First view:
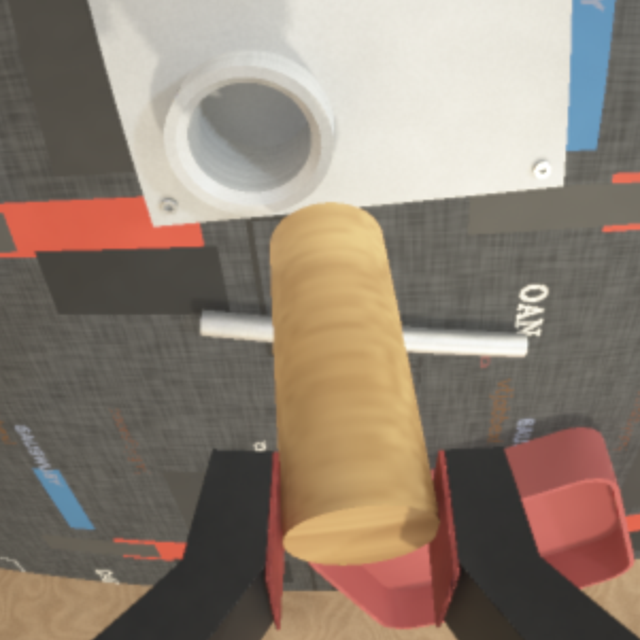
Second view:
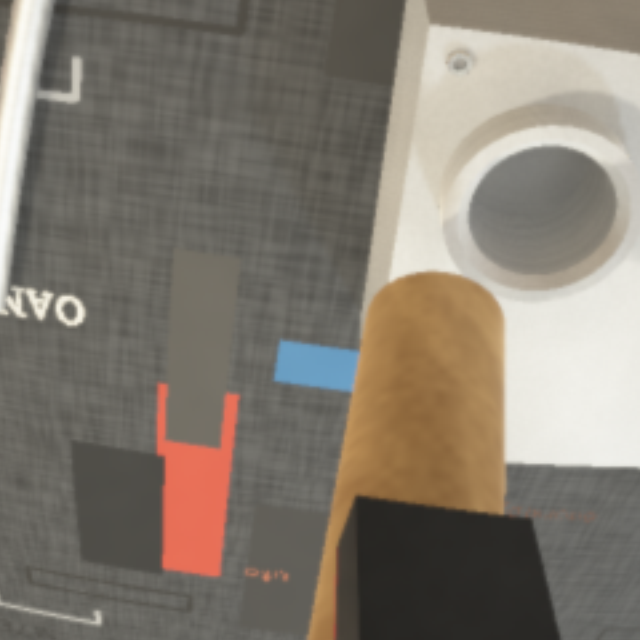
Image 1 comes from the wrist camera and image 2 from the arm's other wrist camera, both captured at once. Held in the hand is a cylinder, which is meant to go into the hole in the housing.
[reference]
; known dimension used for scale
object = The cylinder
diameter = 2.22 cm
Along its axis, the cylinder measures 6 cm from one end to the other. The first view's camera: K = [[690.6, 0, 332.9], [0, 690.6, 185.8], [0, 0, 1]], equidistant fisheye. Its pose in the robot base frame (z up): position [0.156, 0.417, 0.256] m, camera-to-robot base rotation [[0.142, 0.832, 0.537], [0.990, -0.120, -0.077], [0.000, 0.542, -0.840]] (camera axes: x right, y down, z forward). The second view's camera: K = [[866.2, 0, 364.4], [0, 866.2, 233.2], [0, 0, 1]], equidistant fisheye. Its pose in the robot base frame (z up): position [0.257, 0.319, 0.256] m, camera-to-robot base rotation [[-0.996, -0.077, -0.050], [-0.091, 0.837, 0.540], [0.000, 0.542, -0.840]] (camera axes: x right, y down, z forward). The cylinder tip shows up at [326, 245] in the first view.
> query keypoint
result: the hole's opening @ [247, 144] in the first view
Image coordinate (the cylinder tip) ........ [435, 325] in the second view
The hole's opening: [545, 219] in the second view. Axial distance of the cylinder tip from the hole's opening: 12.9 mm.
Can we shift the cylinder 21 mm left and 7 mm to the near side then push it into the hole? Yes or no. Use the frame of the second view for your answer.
No. That move goes the wrong way. Swing the cylinder's tail end 7.5 degrees right, pivoting on its tip. Shift the cylinder 21 mm right and 7 mm to the near side. Then guide it straight in.
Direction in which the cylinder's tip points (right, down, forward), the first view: [-0.09, -0.62, 0.78]
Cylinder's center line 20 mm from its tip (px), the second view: [427, 419]
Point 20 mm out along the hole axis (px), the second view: [568, 291]
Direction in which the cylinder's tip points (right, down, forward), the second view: [0.12, -0.59, 0.80]
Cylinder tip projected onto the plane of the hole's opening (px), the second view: [430, 278]
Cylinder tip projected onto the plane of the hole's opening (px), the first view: [327, 208]

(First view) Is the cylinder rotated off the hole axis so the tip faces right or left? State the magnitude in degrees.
5.8 degrees left

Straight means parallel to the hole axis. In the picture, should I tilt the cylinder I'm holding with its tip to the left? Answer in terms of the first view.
No
